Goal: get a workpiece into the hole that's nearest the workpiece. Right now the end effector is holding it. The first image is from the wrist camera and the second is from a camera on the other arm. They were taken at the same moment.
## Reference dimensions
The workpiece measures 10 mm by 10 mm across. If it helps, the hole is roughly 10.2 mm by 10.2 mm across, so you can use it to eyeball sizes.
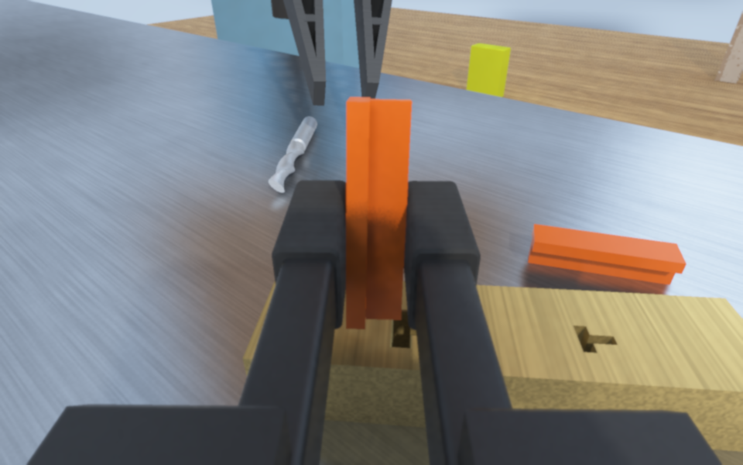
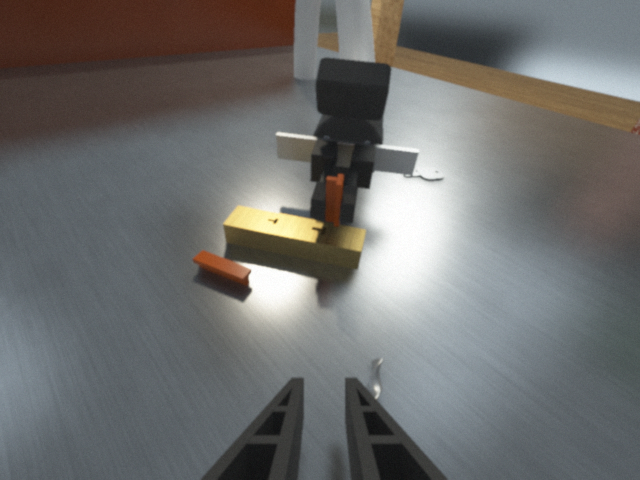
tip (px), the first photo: (374, 315)
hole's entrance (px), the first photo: (418, 328)
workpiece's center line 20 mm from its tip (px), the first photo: (376, 213)
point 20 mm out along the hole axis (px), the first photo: (423, 247)
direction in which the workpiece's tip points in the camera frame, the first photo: [-0.02, 0.94, 0.35]
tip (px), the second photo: (332, 220)
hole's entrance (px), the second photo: (319, 229)
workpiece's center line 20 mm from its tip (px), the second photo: (333, 200)
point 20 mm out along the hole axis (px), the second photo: (320, 206)
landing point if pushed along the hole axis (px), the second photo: (331, 228)
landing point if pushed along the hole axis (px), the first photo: (374, 341)

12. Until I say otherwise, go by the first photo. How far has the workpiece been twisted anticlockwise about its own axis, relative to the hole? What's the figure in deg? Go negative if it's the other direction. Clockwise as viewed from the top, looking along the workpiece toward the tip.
4.2

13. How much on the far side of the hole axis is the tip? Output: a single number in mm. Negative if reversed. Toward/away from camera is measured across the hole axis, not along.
-4.1

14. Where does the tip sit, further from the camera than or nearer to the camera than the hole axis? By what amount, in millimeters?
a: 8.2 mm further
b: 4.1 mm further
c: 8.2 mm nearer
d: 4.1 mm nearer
d

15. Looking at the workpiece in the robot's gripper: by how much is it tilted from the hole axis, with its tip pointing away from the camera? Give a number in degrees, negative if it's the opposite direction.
-13.0
